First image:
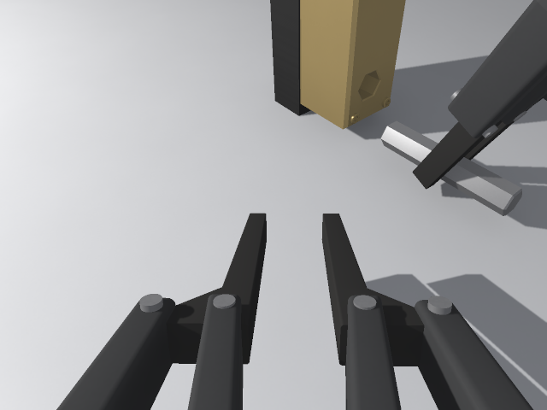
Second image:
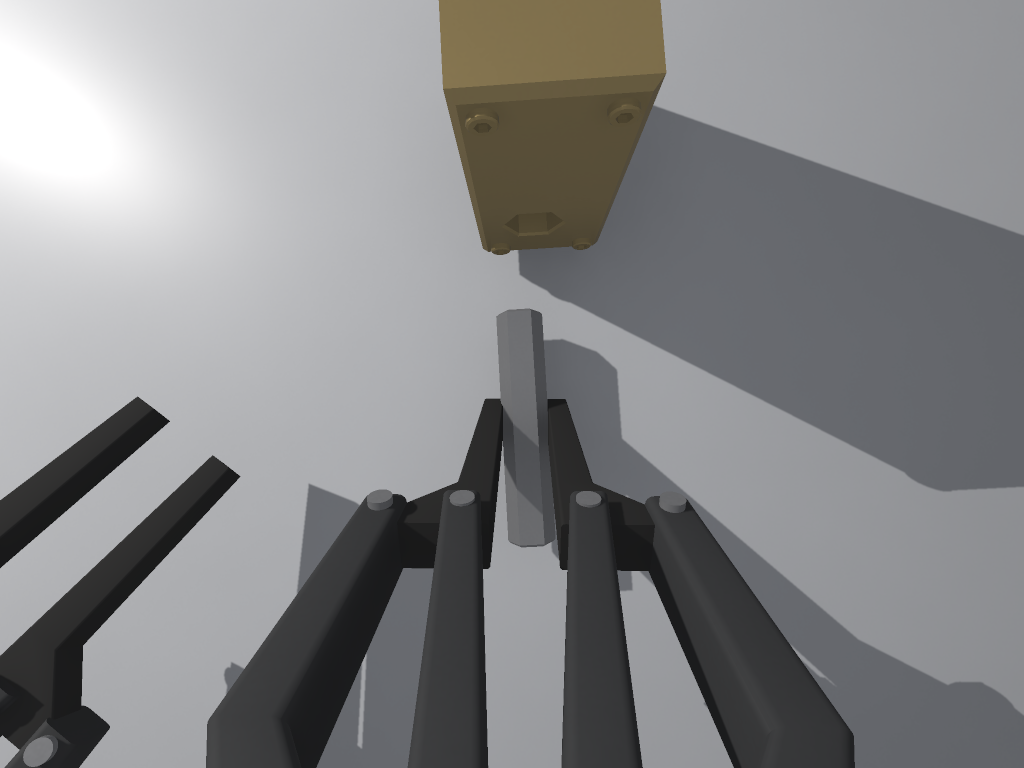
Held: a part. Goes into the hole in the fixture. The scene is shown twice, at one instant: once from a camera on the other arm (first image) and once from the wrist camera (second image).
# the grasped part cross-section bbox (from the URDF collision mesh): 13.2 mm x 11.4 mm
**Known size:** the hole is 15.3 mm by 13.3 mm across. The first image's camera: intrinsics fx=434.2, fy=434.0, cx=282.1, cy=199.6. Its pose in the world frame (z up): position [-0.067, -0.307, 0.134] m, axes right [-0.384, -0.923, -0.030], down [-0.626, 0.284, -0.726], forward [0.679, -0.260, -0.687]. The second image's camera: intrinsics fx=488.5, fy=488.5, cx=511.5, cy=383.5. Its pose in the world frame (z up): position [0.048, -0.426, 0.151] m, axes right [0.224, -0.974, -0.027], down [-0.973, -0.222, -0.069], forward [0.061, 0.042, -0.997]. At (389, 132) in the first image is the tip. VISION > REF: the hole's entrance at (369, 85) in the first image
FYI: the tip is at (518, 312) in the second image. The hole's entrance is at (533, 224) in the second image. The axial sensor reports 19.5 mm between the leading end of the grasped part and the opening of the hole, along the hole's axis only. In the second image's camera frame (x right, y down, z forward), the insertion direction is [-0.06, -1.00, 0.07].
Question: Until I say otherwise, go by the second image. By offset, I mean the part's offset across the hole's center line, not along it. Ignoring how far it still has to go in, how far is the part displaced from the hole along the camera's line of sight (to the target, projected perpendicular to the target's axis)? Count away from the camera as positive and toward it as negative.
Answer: +15.1 mm

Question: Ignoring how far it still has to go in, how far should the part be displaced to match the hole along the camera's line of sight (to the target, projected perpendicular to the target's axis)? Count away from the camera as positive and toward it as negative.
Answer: -15.1 mm

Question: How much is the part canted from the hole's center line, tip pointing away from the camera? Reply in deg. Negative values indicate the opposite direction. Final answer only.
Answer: 0
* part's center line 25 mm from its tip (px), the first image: (431, 156)
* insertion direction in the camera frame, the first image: [-0.63, -0.52, 0.58]
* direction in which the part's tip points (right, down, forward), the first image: [-0.63, -0.52, 0.58]
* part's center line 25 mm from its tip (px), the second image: (523, 399)
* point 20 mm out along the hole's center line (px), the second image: (538, 300)
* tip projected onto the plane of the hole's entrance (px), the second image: (515, 246)
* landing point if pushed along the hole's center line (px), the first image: (359, 116)

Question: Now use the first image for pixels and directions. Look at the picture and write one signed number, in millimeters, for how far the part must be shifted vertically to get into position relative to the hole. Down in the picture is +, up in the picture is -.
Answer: -15.2 mm

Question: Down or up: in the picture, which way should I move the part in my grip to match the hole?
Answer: up
